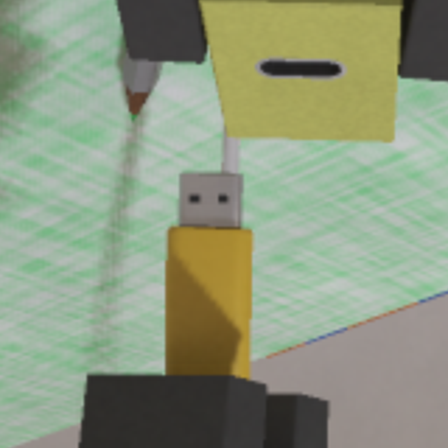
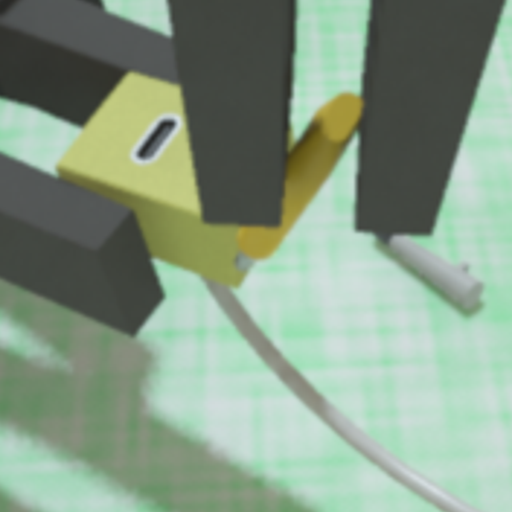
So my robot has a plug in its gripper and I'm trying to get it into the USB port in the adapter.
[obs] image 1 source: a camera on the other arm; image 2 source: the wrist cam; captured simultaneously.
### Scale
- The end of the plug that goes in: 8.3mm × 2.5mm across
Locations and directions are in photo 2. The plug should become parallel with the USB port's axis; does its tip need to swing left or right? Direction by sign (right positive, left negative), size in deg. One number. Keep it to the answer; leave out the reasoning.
20
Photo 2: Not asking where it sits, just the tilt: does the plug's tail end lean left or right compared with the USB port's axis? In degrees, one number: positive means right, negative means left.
20
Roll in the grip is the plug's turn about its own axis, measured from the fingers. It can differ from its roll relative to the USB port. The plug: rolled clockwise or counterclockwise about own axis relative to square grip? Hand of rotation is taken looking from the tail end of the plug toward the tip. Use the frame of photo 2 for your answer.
Clockwise
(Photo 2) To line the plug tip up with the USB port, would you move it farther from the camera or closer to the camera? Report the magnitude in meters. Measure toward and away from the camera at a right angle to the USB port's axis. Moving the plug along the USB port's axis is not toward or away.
0.025 m farther
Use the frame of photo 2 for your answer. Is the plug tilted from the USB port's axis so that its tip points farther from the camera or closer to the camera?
Farther
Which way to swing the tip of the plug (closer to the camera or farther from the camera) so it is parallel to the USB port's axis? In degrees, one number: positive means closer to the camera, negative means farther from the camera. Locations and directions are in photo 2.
20
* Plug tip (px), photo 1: [211, 172]
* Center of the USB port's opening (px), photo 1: [300, 68]
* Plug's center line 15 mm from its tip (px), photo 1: [208, 290]
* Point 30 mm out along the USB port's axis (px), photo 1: [283, 328]
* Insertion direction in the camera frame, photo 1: [0.02, -0.93, 0.37]
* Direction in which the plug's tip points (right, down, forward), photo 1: [0.04, -0.99, -0.10]
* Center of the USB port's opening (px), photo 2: [156, 138]
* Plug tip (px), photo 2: [252, 247]
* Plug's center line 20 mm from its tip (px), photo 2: [297, 180]
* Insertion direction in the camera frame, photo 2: [0.02, 0.48, 0.88]
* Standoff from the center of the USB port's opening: 0.001 m
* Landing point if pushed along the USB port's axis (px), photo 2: [254, 251]
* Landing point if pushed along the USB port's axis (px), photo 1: [212, 165]
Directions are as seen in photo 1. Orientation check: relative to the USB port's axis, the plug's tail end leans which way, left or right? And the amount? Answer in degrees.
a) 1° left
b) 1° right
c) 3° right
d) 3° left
c
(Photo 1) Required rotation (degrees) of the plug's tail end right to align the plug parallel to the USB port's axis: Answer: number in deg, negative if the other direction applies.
-3
